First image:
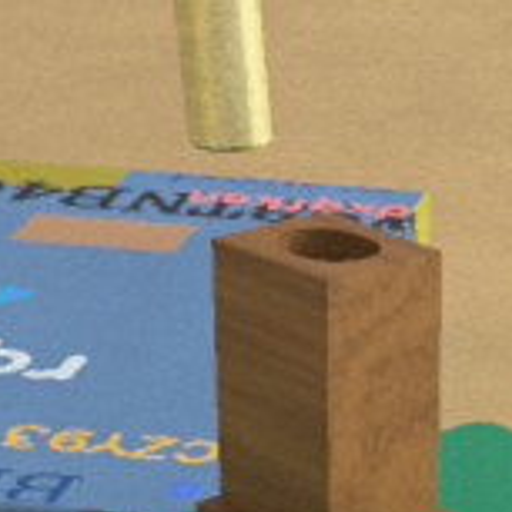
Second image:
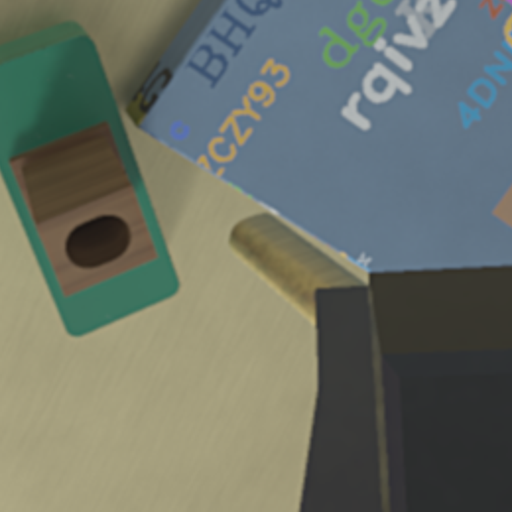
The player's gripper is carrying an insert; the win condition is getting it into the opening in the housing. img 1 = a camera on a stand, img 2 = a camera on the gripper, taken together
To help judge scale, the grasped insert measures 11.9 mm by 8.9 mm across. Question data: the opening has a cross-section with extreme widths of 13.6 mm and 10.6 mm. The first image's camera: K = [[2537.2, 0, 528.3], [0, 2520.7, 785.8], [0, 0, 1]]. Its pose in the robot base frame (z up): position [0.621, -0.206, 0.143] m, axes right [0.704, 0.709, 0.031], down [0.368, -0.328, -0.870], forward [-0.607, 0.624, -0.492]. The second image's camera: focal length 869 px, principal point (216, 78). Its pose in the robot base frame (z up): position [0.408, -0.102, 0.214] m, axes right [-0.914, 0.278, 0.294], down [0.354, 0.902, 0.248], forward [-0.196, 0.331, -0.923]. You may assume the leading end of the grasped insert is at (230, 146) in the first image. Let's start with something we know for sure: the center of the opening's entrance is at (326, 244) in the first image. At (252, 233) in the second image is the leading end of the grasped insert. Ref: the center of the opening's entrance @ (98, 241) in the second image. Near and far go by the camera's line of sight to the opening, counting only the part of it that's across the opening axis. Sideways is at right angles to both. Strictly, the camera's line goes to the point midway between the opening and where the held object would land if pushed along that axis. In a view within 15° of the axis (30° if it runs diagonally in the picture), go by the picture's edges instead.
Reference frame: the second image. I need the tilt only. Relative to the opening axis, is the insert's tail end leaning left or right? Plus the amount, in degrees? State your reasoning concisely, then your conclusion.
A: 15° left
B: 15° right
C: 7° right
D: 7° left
Tip at (252, 233)
20 mm back along its center line: (301, 272)
If it were straight, that would be at (288, 277)
The difference has a component of 13.9 px right
At about 5.33 px/mm, that's 13.9 / 5.33 = 2.6 mm
Its tail end leans asin(2.6 / 20) = 7° that way, so its tip points left
Answer: C

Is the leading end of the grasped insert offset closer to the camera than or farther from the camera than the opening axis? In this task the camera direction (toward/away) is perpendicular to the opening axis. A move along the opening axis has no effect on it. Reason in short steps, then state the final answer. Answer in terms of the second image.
The second image: tip at (252, 233), opening at (98, 241)
The first image: tip at (230, 146), opening at (326, 244)
Let g be the gap along the axis, d the offset away from the second image's camera, and s the offset to the right in the second image
s ≈ 27.6 mm
In the second image it looks 11.0 mm out along the axis: 0.45 g + 0.88 d - 0.15 s = 11.0
In the first image it looks 11.8 mm out along the axis: 0.95 g + 0.23 d + 0.19 s = 11.8
Solving: g = 3.1 mm, d = 15.6 mm
Answer: farther

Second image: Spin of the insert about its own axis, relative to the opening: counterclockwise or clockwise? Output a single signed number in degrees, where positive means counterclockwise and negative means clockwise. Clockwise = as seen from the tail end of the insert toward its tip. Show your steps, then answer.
Across its tip, its midline runs from (231, 240) to (274, 226)
Matched to the opening, that would run from (231, 244) to (273, 223)
So it's rolled about 11° clockwise
Answer: -11

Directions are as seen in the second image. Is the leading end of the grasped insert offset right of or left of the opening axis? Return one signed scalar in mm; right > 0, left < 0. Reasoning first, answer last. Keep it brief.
Tip at (252, 233), opening at (98, 241)
Gap along the axis ≈ 3.1 mm
Pushed straight in, it lands at (248, 227)
Its miss has a component of 135.1 px right
Scale that way ≈ 4.9 px/mm
Offset = 135.1 / 4.9 = 27.6 mm
Answer: 27.6
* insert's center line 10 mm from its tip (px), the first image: (222, 63)
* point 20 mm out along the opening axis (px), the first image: (324, 68)
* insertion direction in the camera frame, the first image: [-0.03, 0.87, 0.49]
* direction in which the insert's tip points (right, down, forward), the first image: [0.06, 0.91, 0.40]
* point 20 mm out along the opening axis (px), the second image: (117, 288)
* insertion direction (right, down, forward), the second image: [-0.29, -0.25, 0.92]
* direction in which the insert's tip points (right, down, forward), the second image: [-0.42, -0.21, 0.89]
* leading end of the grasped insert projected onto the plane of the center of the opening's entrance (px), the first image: (231, 171)

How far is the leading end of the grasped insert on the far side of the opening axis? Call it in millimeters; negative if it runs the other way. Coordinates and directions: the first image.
29.7

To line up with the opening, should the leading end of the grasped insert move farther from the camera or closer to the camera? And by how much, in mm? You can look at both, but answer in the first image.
closer, 29.7 mm
